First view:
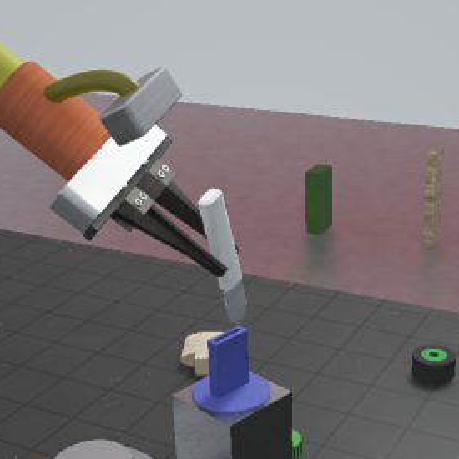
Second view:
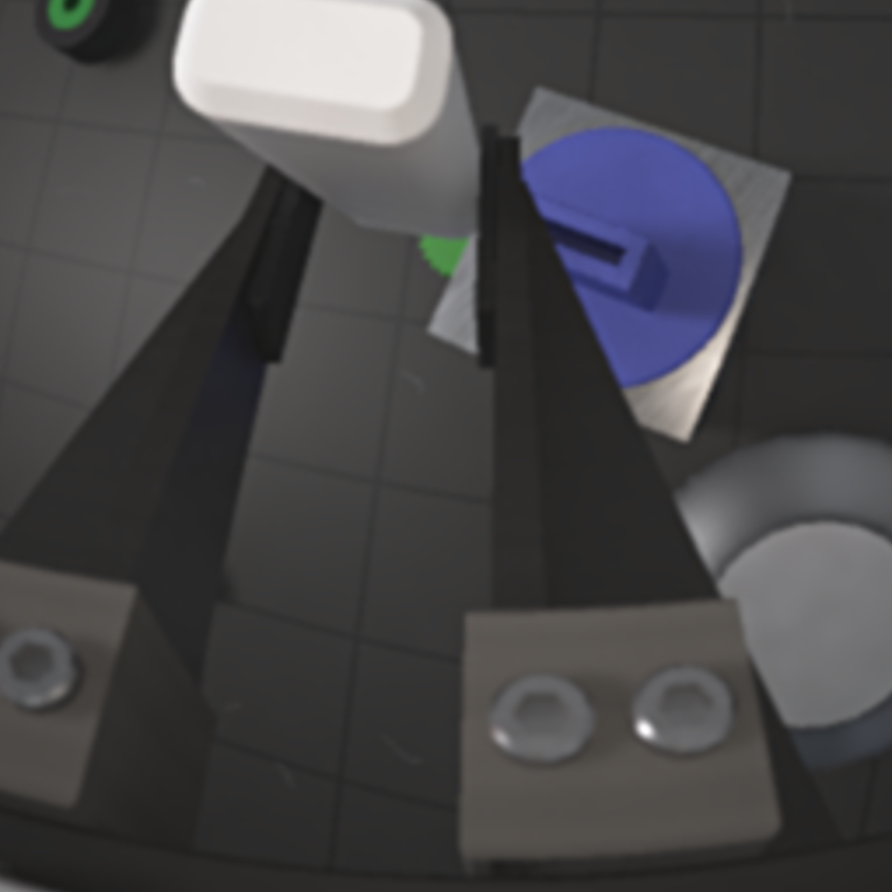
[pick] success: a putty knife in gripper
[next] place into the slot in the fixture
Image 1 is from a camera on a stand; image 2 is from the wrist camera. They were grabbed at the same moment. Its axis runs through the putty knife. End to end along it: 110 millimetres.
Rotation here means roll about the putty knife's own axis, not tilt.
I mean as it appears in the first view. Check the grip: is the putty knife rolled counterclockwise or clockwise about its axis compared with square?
Clockwise
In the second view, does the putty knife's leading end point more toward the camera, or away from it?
Away
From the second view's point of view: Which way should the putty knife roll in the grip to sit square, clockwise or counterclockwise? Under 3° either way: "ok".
Counterclockwise
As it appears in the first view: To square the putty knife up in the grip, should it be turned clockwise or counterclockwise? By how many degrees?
9° counterclockwise
